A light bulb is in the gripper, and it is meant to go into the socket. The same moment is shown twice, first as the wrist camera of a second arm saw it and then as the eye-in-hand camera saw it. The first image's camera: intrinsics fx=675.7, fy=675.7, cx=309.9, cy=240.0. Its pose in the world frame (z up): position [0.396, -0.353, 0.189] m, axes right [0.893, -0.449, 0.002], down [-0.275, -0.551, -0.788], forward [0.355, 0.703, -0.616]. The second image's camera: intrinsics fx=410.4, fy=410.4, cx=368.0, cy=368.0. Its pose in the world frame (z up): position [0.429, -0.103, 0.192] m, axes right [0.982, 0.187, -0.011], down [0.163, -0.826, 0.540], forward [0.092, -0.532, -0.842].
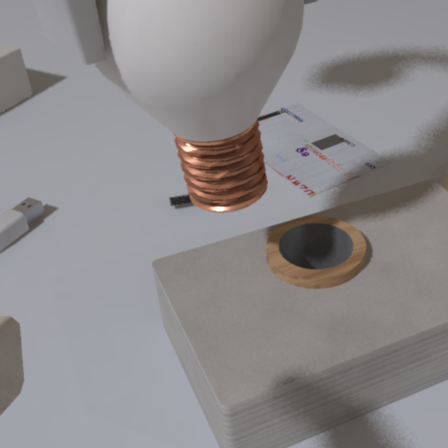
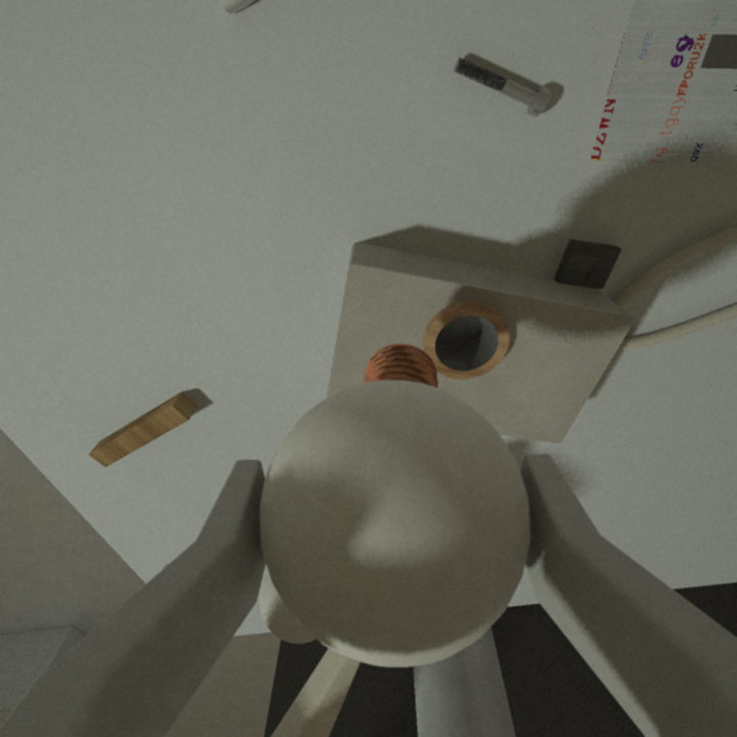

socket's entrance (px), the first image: (316, 245)
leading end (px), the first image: (228, 190)
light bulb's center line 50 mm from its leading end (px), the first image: (198, 40)
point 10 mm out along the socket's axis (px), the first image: (316, 223)
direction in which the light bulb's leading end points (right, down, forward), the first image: [0.09, 0.77, 0.63]
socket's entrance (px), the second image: (466, 344)
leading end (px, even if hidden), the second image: (400, 373)
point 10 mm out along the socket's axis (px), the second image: (471, 356)
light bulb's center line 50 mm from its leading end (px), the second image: (394, 475)
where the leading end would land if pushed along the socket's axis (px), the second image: (396, 330)
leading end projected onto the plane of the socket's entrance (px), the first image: (235, 269)
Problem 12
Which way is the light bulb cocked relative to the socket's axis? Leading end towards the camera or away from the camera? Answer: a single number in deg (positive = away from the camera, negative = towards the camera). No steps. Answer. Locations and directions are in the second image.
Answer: 3
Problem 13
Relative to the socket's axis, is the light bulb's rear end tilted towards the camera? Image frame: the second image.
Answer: yes
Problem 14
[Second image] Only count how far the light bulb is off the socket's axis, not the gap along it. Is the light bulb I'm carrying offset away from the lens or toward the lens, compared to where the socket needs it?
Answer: It's offset toward the lens.
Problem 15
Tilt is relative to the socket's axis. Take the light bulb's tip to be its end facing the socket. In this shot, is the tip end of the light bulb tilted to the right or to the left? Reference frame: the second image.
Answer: It's tilted to the right.
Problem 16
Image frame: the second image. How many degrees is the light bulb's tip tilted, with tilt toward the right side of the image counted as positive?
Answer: 4°
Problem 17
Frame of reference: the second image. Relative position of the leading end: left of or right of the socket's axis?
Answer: left
